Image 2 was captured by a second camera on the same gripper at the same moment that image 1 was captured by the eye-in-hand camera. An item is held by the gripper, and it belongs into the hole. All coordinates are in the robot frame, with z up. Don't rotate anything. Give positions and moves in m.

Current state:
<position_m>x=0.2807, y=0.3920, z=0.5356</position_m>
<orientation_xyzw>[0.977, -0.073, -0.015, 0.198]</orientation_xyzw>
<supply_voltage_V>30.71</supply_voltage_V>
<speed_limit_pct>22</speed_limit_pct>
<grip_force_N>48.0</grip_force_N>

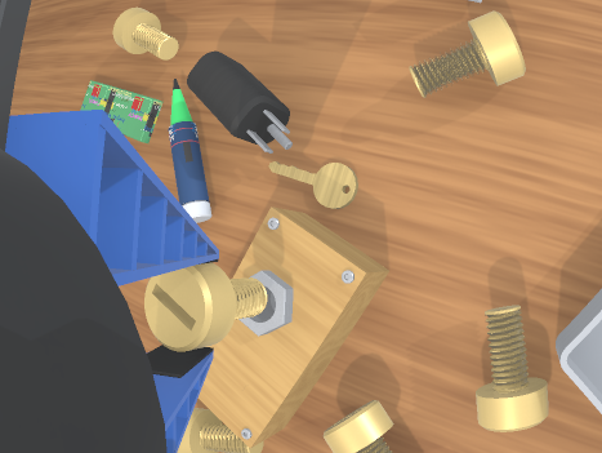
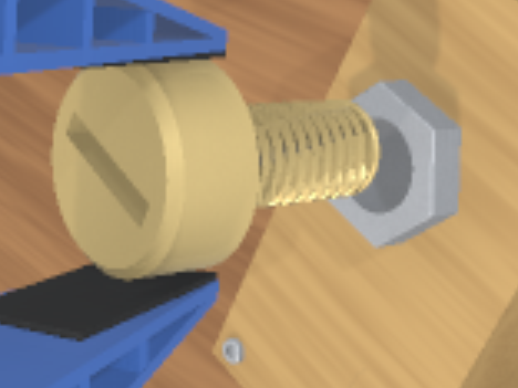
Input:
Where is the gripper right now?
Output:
x=0.2807, y=0.3920, z=0.5356

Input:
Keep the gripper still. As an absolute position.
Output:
x=0.2807, y=0.3920, z=0.5356

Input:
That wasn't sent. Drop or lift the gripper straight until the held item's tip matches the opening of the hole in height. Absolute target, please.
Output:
x=0.2807, y=0.3920, z=0.5252
